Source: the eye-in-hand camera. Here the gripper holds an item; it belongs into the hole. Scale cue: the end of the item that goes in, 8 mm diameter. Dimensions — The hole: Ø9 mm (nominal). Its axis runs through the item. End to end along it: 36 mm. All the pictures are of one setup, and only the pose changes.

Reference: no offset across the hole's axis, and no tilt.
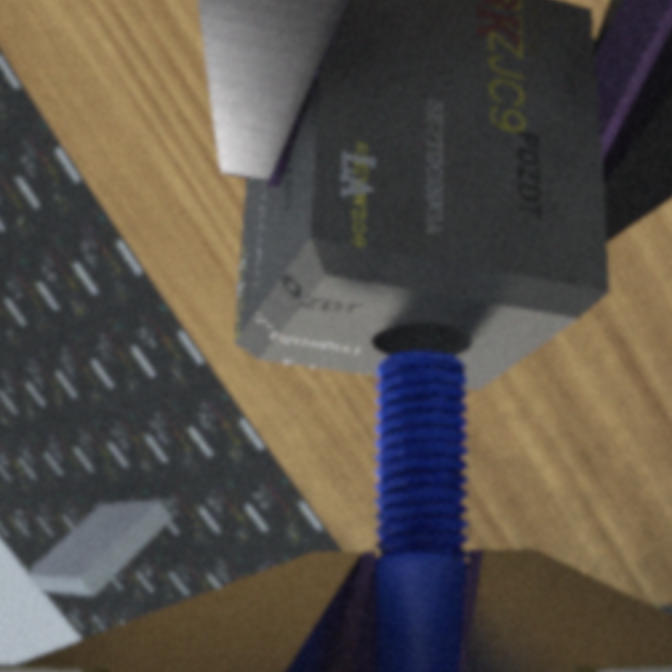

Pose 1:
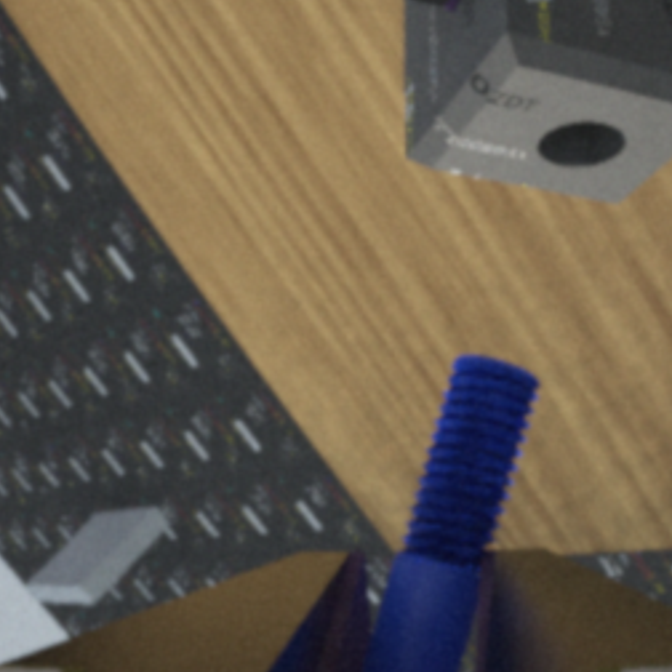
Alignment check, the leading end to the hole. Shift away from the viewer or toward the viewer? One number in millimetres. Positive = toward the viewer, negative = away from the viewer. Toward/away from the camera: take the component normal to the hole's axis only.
-8.1

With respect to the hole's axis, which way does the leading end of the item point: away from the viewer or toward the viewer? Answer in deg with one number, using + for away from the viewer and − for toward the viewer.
-4

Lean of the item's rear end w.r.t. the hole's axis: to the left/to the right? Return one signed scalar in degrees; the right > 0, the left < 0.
-19

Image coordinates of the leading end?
[498, 370]

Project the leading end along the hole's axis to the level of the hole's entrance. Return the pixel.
[483, 109]

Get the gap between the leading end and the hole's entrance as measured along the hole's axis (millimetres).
26.3

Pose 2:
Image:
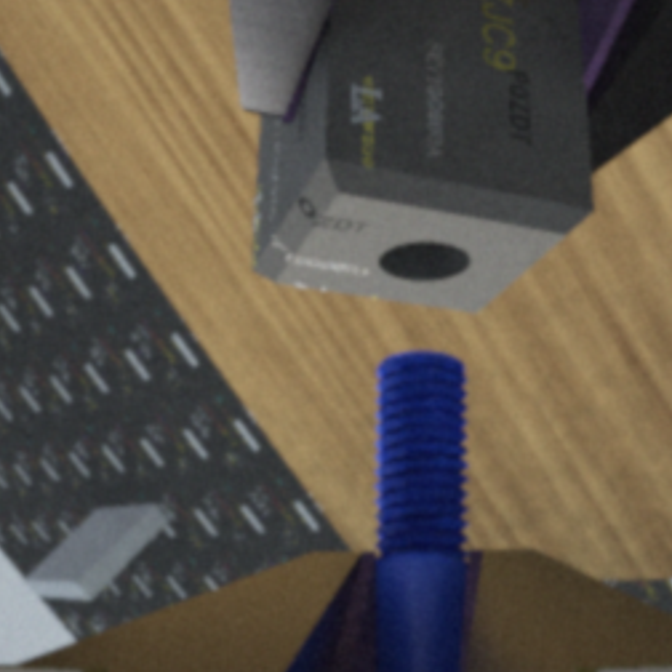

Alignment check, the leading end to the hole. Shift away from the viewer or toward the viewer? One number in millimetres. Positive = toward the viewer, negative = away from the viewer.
-6.6

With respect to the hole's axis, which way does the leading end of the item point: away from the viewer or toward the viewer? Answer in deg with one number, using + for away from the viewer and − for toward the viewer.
0

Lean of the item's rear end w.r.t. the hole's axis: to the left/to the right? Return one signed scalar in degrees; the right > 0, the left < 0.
-1

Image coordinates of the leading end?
[422, 365]

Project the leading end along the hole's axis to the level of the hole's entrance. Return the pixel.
[420, 231]

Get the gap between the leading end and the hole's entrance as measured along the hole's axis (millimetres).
13.1

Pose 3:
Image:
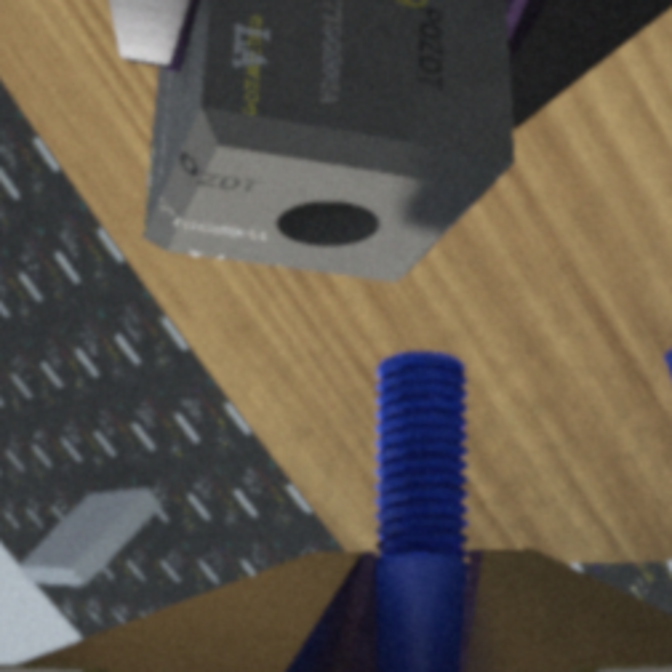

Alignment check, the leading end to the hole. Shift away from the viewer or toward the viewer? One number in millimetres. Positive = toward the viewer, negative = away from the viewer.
5.7

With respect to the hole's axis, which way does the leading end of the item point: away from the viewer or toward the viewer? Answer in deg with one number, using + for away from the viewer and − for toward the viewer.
1

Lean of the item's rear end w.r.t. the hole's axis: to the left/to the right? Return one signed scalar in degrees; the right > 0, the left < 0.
-2

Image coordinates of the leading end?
[422, 365]

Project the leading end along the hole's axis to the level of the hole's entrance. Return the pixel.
[419, 251]

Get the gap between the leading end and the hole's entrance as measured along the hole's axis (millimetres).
10.9

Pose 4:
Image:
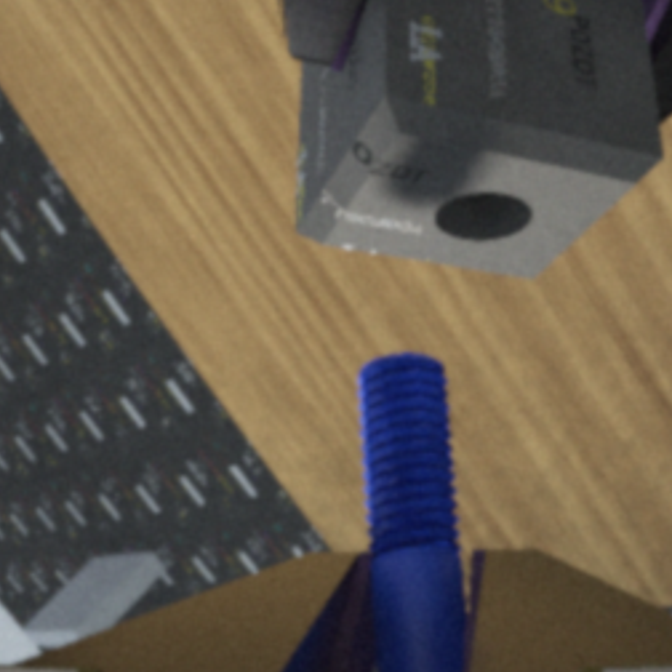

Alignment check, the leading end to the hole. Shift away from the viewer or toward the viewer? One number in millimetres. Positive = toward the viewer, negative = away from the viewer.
3.3

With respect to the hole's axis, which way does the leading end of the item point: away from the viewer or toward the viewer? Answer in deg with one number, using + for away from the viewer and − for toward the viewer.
2

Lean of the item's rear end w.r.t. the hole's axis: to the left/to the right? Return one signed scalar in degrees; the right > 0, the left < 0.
2

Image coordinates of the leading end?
[401, 370]

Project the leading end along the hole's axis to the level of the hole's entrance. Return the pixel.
[398, 238]

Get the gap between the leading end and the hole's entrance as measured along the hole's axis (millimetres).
13.3

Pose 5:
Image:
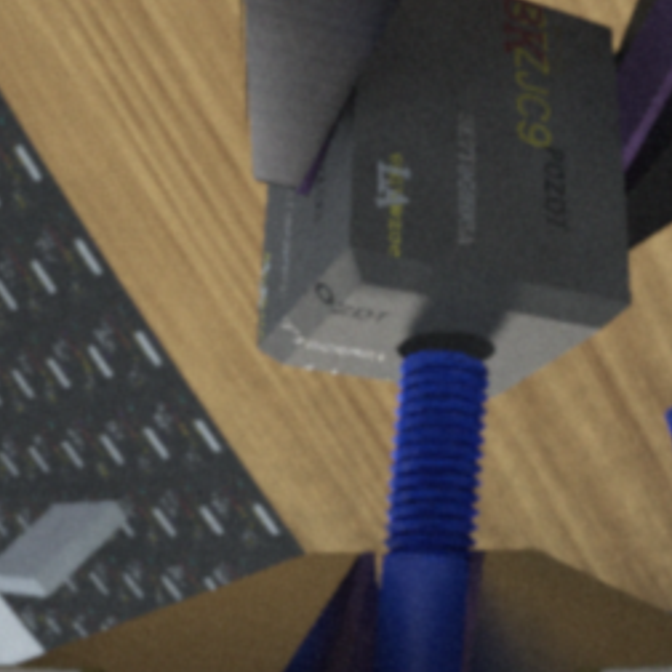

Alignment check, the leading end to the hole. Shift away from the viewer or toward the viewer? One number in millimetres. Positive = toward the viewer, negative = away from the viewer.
-2.3

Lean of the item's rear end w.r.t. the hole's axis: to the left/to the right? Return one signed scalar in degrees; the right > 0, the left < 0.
-5

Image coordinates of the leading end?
[445, 366]

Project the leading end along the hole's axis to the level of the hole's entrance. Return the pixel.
[445, 340]

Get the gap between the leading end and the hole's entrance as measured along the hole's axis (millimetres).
2.4

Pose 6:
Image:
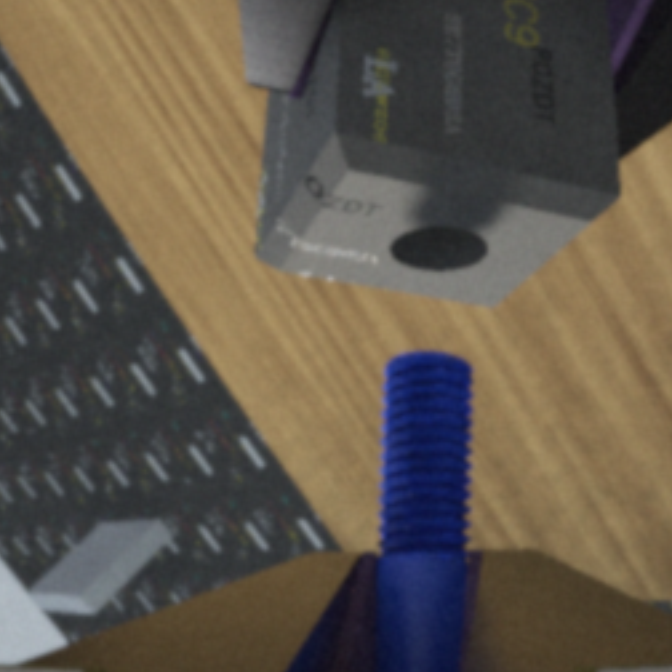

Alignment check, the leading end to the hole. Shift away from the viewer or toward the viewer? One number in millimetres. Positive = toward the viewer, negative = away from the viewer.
1.0

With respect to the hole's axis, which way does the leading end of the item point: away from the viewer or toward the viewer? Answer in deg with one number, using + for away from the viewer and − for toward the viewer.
0

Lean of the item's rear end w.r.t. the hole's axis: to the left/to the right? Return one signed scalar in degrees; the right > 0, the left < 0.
-2

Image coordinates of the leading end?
[429, 366]

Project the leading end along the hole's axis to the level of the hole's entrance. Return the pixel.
[429, 254]

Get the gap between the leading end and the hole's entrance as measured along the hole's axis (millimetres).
10.9

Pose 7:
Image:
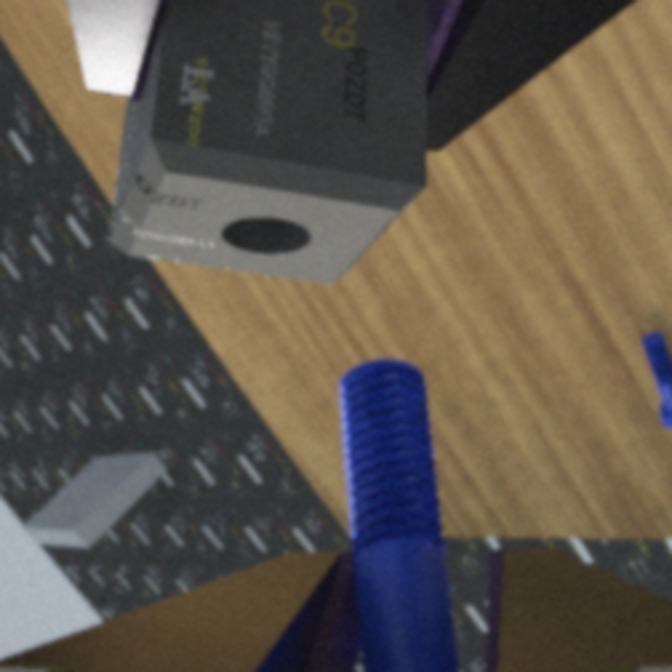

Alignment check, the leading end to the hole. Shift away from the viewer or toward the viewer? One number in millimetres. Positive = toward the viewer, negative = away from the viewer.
-4.9

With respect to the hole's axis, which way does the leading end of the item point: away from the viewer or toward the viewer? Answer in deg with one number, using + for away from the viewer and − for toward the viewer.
15

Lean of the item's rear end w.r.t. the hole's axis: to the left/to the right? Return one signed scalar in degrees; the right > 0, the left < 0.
4

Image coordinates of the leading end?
[382, 380]

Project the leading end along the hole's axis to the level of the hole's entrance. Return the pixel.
[384, 219]

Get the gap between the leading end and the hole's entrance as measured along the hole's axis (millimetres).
16.1
